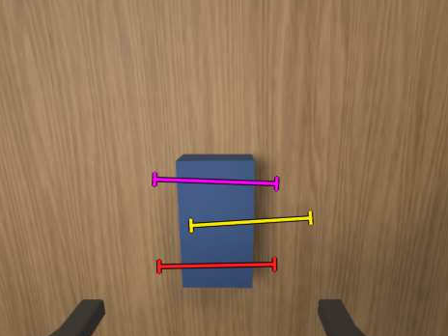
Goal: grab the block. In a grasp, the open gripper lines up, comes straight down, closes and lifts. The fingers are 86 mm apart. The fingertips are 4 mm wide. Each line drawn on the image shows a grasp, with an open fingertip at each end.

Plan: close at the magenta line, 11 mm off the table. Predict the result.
It's held firmly, and lifts cleanly.
